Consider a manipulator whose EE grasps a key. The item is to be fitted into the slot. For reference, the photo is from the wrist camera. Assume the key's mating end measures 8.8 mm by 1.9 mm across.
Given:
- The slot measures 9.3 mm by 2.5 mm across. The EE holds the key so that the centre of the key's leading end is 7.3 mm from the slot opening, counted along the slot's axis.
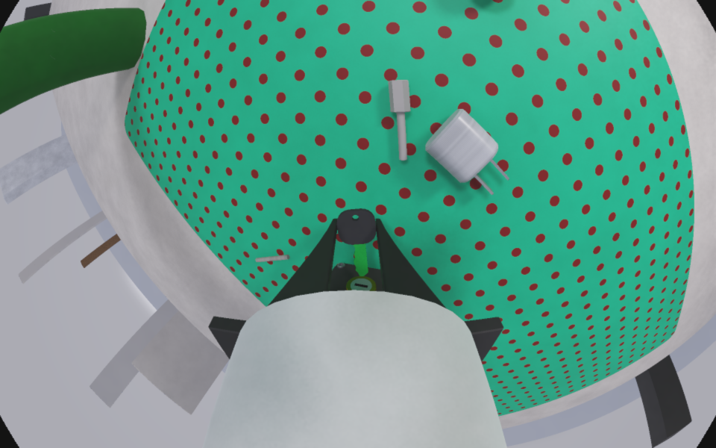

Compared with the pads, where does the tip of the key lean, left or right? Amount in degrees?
Right, 5 degrees

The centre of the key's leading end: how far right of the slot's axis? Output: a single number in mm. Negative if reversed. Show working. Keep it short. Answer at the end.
Tip at (361,275), slot at (361,285)
Gap along the axis ≈ 7.3 mm
Pushed straight in, it lands at (361,283)
Its miss has a component of 0.8 px right
Scale that way ≈ 1.45 px/mm
Offset = 0.8 / 1.45 = 0.6 mm
Answer: 0.6

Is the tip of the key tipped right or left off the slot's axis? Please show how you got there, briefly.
Tip at (361,275)
30 mm back along its center line: (357,237)
If it were straight, that would be at (361,238)
The difference has a component of 4.2 px left
At about 1.64 px/mm, that's 4.2 / 1.64 = 2.6 mm
Its back end leans asin(2.6 / 30) = 5° that way, so its tip points right
Answer: Right

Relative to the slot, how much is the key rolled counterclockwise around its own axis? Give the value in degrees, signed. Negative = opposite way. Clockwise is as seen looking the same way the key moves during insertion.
16

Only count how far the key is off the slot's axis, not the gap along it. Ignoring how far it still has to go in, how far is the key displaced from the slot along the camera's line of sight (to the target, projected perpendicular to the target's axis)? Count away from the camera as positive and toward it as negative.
+2.6 mm

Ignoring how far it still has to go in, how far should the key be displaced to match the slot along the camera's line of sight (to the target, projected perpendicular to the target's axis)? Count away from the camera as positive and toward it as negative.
-2.6 mm

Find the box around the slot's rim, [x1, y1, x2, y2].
[354, 283, 368, 288]

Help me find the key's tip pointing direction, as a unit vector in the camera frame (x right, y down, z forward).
[0.09, 0.87, 0.48]
